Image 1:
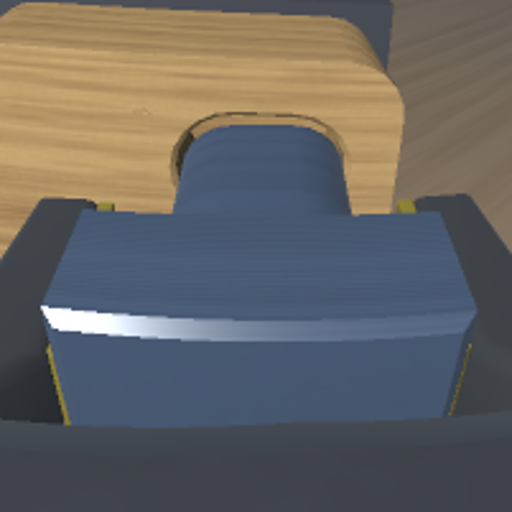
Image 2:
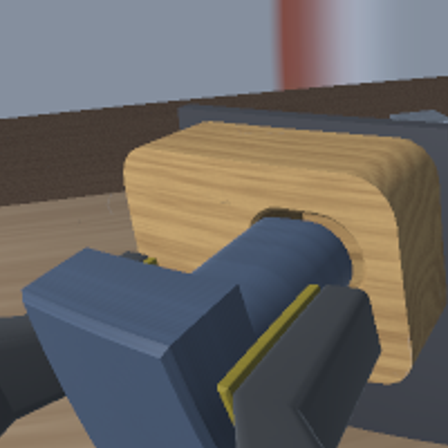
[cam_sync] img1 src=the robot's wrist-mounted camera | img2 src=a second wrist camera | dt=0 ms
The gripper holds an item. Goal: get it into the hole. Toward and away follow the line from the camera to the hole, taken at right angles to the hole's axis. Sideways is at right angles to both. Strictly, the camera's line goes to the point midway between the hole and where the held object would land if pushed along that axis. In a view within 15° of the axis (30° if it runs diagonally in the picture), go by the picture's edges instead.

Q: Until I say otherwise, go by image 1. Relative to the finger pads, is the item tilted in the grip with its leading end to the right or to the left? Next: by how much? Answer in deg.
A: right, 2°

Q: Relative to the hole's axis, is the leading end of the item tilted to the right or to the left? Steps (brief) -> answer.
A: Leading end at [262, 166]
30 mm back along its center line: [260, 327]
If it were straight, that would be at [270, 315]
The difference has a component of 11.1 px to the left
At about 10.9 px/mm, that's 11.1 / 10.9 = 1.0 mm
Its tail end leans asin(1.0 / 30) = 2° that way, so its leading end points to the right
Answer: right

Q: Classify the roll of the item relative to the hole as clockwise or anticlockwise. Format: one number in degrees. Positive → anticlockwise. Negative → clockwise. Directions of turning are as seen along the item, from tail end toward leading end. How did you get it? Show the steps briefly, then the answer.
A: Across its leading end, its midline runs from [192, 165] to [332, 166]
Matched to the hole, that would run from [192, 162] to [332, 169]
So it's rolled about 3° anticlockwise
Answer: 3

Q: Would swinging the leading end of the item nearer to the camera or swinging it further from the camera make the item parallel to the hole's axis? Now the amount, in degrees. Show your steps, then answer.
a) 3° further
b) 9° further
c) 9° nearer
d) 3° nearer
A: Leading end at [262, 166]
30 mm back along its center line: [260, 327]
If it were straight, that would be at [270, 315]
The difference has a component of 11.0 px further from the camera
At about 7.8 px/mm, that's 11.0 / 7.8 = 1.4 mm
Its tail end leans asin(1.4 / 30) = 3° that way, so its leading end points nearer to the camera
Answer: a

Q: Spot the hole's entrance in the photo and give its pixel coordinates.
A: [260, 171]

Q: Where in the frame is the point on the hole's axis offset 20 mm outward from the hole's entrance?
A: [265, 258]

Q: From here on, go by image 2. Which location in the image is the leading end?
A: [302, 253]

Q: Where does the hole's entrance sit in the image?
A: [304, 256]

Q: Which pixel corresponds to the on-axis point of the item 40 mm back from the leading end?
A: [152, 400]

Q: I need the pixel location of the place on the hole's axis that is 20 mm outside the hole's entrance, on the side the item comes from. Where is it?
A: [240, 314]

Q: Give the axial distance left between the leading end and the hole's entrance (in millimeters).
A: 0.6 mm

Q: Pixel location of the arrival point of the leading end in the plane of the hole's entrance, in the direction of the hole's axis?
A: [304, 251]

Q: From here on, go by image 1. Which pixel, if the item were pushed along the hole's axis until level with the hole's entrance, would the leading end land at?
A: [262, 164]
